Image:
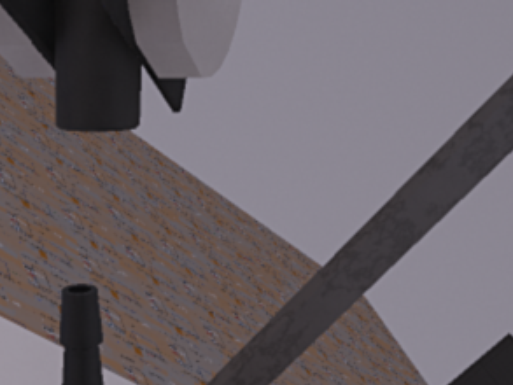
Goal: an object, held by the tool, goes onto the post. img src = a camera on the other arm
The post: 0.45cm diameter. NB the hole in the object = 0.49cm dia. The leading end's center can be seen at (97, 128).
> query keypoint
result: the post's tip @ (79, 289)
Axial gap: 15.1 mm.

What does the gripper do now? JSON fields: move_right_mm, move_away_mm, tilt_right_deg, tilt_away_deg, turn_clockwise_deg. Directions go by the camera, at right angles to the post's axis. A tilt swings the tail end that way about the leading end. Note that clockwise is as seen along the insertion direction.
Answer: {"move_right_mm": -2.1, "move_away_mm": 3.1, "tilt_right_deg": -2, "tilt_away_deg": -5, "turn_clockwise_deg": 0}
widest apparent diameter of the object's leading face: 84 px
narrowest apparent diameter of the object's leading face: 7 px
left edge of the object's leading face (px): (55, 129)
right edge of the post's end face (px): (97, 288)
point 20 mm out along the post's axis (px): (71, 62)
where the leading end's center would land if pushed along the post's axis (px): (101, 299)
